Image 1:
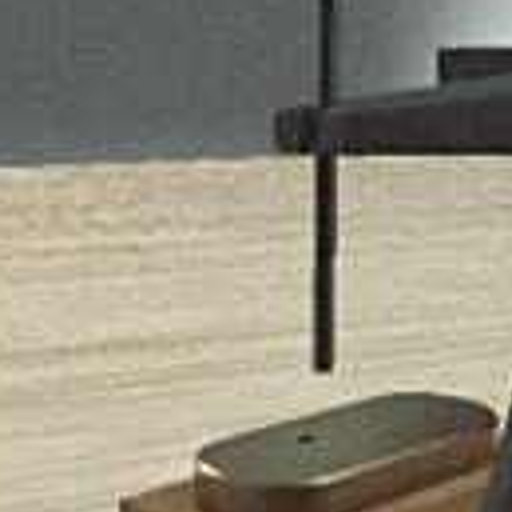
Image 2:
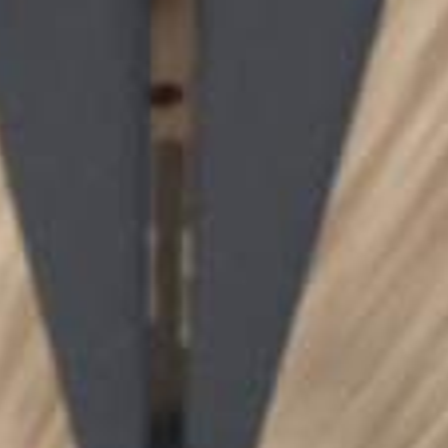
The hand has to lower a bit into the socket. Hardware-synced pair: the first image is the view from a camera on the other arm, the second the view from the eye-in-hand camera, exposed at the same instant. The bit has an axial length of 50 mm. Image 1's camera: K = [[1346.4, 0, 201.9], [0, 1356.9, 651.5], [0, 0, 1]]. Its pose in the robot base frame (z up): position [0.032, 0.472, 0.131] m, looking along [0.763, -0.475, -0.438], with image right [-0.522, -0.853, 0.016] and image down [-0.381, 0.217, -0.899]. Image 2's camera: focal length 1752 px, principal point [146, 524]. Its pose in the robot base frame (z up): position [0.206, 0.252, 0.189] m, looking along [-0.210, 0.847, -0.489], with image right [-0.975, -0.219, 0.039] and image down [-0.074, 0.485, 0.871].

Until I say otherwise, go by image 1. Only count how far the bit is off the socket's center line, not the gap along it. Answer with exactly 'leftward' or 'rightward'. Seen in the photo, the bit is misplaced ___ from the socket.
rightward
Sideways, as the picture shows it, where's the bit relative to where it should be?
Too far right
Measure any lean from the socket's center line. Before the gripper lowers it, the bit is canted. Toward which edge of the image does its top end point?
Left
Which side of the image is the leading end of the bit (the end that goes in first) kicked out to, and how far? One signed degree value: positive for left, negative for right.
-2°
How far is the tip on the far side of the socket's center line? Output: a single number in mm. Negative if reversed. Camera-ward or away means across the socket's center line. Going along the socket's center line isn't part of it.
2.0
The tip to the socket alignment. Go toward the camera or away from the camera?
toward
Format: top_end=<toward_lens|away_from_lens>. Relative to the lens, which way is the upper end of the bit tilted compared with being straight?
top_end=away_from_lens
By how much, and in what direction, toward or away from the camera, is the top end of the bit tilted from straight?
2° away from the camera
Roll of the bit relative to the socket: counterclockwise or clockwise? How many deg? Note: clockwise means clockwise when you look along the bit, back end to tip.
Hard to tell from this view: somewhere between 25 degrees clockwise and 9 degrees counterclockwise. I'd look again from closer, or from another side.
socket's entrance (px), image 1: [306, 437]
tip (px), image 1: [322, 373]
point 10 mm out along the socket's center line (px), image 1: [310, 363]
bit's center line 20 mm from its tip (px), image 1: [325, 214]
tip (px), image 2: [170, 147]
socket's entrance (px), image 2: [166, 96]
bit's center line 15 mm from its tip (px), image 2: [168, 286]
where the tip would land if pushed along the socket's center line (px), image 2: [166, 76]
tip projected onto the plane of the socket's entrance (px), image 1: [319, 434]
